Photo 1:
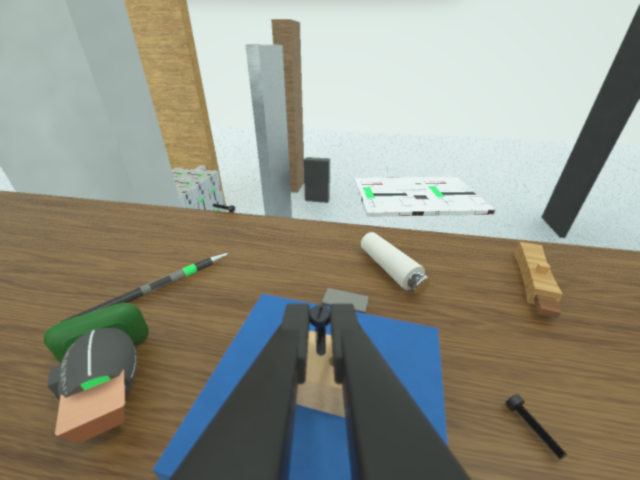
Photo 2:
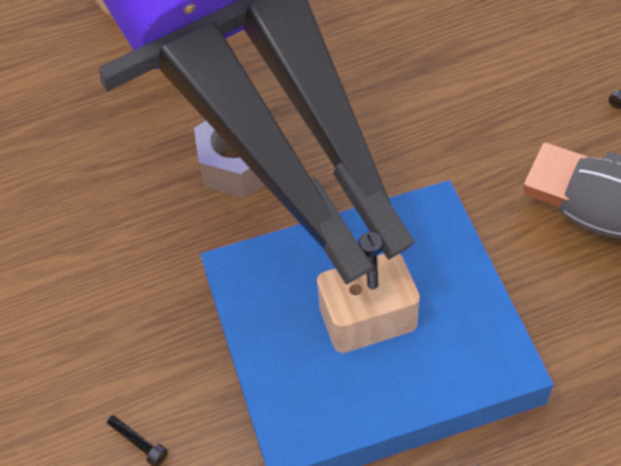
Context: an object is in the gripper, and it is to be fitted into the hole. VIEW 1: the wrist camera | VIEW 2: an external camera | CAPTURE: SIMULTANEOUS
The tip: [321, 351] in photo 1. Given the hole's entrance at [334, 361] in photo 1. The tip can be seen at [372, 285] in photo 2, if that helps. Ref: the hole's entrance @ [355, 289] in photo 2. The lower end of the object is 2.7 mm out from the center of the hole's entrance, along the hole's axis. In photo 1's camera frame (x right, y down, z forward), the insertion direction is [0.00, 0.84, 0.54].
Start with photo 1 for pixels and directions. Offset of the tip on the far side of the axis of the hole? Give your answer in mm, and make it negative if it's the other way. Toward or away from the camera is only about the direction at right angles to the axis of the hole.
+3.4
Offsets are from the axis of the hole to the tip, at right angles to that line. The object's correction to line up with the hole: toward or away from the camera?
Toward
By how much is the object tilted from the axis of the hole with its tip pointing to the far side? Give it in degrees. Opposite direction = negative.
+5
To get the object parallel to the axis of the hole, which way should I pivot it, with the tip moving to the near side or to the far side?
near side
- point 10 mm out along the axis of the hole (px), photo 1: [334, 348]
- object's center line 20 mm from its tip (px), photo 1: [320, 327]
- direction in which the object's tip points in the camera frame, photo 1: [0.02, 0.79, 0.62]
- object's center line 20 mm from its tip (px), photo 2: [371, 256]
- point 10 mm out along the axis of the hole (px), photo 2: [355, 277]
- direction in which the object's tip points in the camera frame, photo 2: [0.08, 0.62, 0.78]
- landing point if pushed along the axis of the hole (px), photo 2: [372, 288]
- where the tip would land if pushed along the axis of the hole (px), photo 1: [321, 354]
